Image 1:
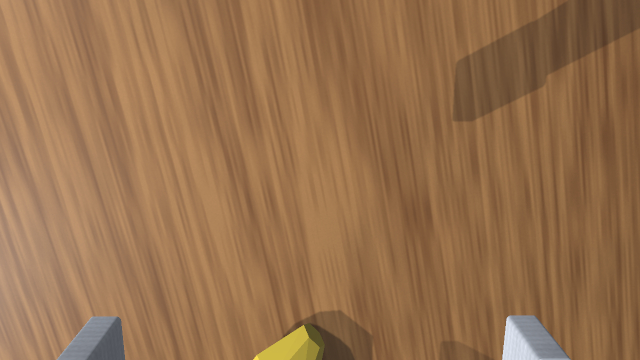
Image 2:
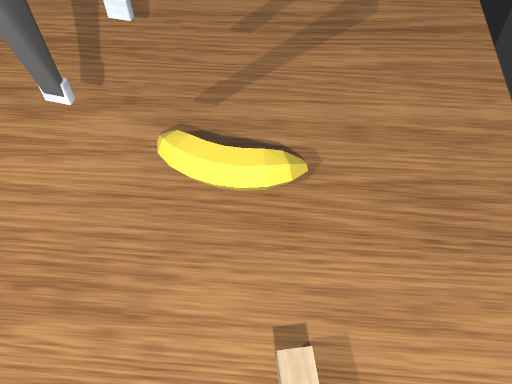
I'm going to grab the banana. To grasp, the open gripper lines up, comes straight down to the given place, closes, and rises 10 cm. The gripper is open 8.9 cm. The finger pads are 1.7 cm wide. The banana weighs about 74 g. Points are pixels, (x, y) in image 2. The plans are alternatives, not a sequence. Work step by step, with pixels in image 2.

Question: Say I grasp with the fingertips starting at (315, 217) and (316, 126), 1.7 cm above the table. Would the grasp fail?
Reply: Way in: clear.
Between the pads: nothing. They close 0.5 cm short of it.
Answer: Yes

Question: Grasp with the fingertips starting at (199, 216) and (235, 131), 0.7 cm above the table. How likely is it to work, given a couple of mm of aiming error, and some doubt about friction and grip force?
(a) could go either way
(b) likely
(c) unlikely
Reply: Way in: clear.
The fingers overlap it by 2.4 cm from their tips.
Width at the pads: 3.5 cm
Once gripped, the pads press on it head-on.
Weight: about 74 g
Center of mass: (223, 162), 0.6 cm horizontally from the middle of where it's gripped
The pads can hold that.
Answer: b

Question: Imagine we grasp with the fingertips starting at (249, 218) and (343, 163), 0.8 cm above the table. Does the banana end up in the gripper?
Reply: Way in: clear.
The fingers overlap it by 0.5 cm from their tips.
They meet a corner or a slope.
That's too steep for friction to hold.
Answer: No
